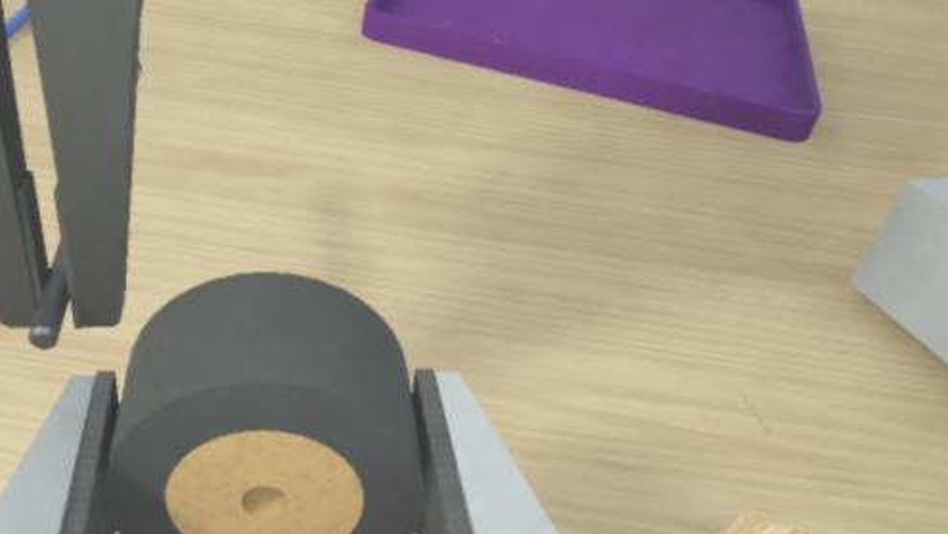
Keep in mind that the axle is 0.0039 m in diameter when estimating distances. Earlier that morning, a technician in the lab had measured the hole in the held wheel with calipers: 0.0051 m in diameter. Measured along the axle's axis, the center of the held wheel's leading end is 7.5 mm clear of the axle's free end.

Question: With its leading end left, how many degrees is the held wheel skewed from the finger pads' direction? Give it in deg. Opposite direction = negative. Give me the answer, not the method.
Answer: -1
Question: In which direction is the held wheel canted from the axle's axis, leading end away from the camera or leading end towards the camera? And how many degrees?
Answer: Towards, 1 deg
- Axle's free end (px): (42, 341)
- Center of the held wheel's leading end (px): (267, 381)
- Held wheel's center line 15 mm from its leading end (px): (265, 470)
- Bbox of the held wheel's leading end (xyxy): [128, 268, 407, 477]
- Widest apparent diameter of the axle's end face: 20 px
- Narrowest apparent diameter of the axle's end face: 15 px
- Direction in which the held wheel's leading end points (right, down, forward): [0.02, -0.59, 0.81]
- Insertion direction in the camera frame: [0.01, -0.57, 0.82]
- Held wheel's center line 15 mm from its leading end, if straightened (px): (267, 469)
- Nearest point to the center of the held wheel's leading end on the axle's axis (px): (30, 378)
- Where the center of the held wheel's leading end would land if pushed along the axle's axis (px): (267, 344)
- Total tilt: 1 deg
